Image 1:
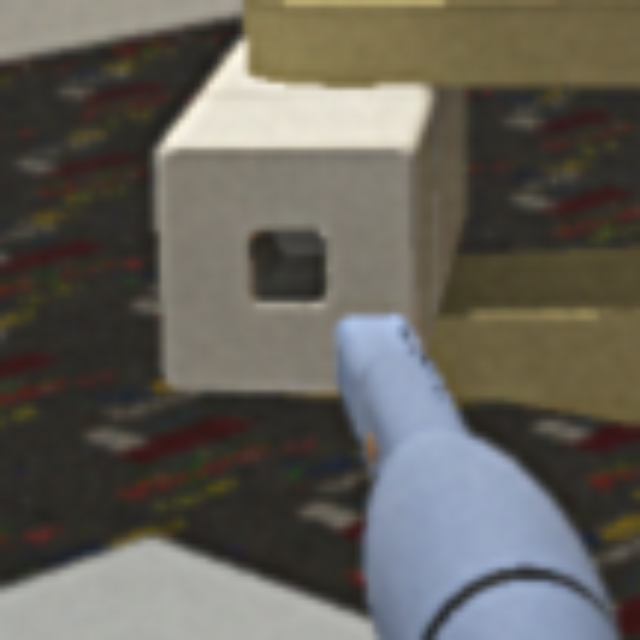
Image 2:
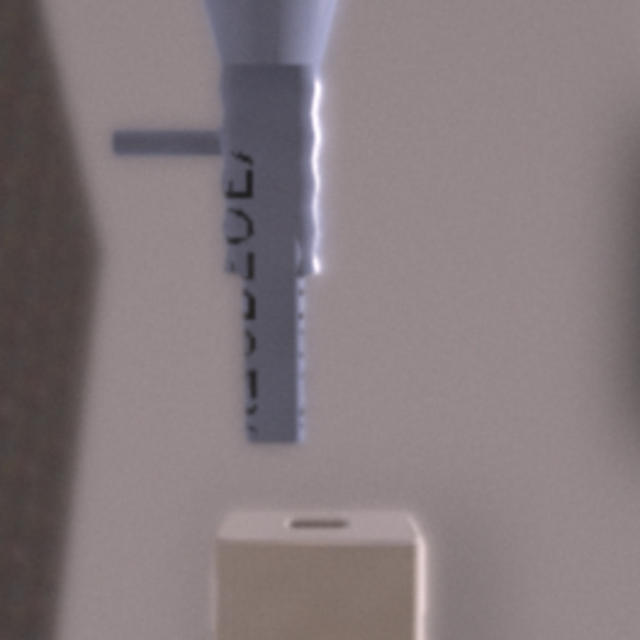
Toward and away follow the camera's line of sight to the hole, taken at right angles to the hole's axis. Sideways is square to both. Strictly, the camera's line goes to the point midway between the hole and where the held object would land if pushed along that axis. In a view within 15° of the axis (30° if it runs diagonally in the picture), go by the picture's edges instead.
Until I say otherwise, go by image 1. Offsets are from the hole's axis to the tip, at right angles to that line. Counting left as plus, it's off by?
-5.8 mm

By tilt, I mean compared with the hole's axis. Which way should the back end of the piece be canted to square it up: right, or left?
It should be canted left.

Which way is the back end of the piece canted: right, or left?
It's canted right.

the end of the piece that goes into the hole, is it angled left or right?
left

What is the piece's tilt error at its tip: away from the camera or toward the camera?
The tip is off by 5.0° away from the camera.
